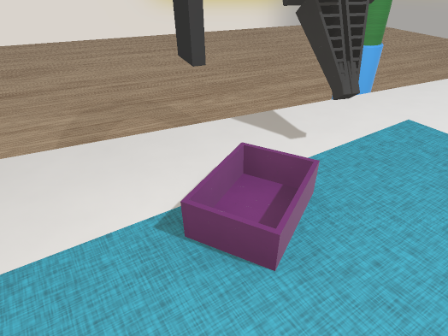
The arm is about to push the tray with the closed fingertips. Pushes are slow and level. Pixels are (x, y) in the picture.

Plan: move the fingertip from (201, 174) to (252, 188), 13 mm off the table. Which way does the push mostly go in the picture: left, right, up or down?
right

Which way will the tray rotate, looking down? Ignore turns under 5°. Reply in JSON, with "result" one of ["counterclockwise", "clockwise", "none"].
{"result": "clockwise"}
